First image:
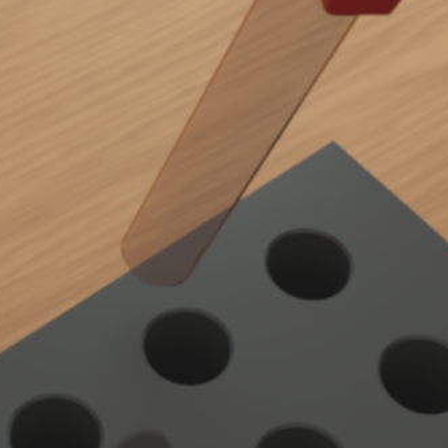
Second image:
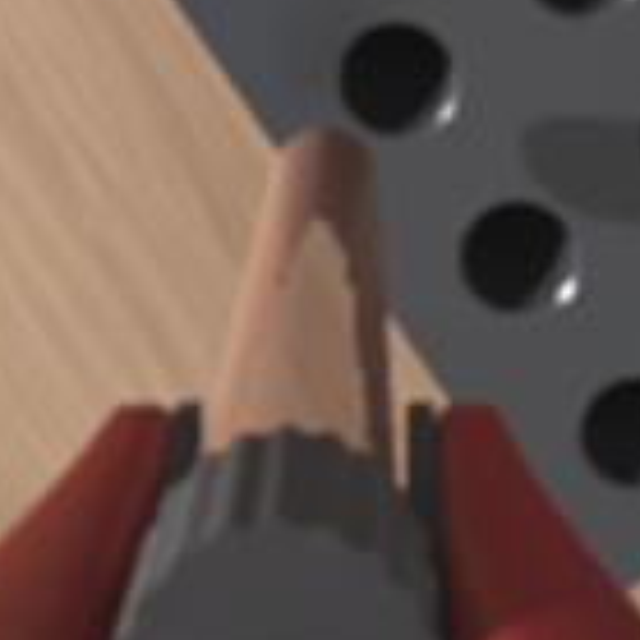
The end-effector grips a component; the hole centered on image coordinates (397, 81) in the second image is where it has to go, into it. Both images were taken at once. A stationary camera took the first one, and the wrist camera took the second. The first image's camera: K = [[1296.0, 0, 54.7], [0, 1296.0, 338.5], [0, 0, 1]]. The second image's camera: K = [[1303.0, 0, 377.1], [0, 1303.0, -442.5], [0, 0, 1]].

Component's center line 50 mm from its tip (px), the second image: (310, 334)
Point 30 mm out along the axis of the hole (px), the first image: (206, 245)
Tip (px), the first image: (155, 257)
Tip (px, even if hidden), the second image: (325, 182)
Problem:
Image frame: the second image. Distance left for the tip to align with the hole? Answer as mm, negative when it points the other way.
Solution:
-8.8
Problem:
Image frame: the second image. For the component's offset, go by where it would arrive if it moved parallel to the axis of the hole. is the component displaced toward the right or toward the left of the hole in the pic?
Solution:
toward the left
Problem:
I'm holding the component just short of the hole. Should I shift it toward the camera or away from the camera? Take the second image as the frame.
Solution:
I should shift it toward the camera.
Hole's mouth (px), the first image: (187, 346)
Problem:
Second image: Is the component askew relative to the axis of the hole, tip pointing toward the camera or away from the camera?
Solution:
Away
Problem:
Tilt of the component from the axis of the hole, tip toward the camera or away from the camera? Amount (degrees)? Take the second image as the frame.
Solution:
Away, 15°
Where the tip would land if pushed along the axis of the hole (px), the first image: (149, 305)
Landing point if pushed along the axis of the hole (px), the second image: (329, 123)
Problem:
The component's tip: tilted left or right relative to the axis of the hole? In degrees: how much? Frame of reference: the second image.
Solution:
0°
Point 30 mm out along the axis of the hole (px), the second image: (401, 204)
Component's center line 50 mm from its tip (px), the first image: (278, 53)
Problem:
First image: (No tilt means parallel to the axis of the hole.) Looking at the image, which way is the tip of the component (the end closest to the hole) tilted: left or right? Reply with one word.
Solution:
left
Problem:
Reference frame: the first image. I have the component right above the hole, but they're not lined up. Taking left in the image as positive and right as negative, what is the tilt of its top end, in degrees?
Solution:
-15°
